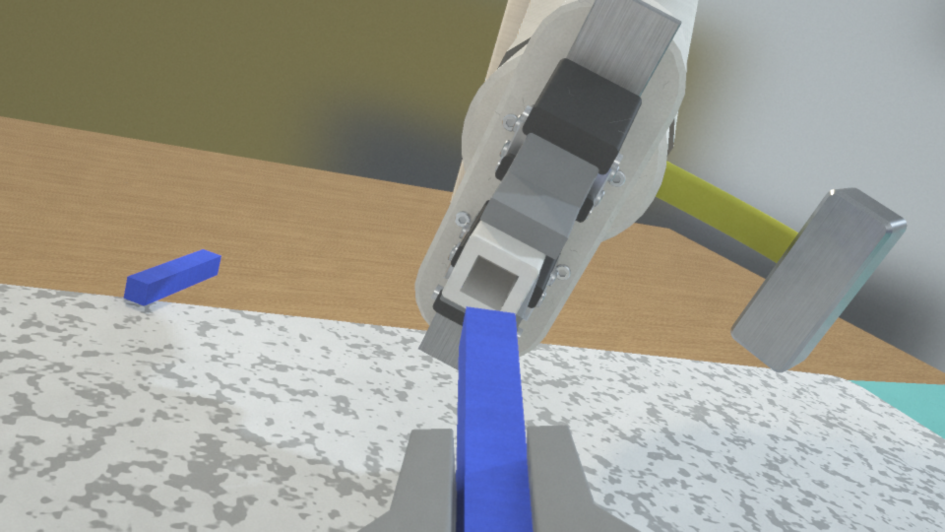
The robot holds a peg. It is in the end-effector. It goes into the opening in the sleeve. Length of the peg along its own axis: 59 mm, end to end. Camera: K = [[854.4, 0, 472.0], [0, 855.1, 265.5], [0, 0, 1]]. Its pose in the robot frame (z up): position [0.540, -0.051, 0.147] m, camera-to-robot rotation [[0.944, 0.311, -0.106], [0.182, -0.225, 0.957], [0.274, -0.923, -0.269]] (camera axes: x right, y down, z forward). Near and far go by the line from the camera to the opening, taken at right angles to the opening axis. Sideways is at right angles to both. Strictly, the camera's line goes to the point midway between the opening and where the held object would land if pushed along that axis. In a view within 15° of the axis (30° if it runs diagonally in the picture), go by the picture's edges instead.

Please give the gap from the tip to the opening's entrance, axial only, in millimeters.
26.0 mm

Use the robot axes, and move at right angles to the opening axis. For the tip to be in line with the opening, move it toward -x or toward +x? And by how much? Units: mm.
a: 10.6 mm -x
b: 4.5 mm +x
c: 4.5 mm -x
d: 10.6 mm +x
c

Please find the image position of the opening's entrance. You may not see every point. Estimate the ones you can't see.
(489, 283)

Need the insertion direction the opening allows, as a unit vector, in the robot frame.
[0.00, 0.99, 0.17]

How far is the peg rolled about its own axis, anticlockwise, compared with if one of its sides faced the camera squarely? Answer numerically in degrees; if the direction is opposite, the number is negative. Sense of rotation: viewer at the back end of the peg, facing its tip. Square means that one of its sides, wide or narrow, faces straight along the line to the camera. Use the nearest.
-11

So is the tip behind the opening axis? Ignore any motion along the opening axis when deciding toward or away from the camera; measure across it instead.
no

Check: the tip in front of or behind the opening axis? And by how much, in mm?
in front, 3.5 mm

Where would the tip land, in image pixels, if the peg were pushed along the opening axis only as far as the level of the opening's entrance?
(510, 279)

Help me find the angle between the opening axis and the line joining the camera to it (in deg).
27°

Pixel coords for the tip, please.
(486, 330)

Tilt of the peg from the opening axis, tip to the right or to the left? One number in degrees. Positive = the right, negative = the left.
-14

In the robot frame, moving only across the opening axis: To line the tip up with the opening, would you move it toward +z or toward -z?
-z

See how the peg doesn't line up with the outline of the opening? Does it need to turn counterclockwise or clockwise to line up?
clockwise

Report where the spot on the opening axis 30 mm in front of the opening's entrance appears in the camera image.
(457, 344)

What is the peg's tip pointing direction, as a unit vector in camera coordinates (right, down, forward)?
[0.00, -0.49, 0.87]

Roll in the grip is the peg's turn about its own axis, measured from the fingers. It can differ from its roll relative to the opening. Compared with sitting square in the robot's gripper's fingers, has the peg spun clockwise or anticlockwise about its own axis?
clockwise

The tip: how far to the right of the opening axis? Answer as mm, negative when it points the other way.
4.0

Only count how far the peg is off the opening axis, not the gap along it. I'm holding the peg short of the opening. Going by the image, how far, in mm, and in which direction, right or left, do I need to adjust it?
4.0 mm, left

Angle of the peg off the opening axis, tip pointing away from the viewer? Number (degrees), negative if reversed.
0
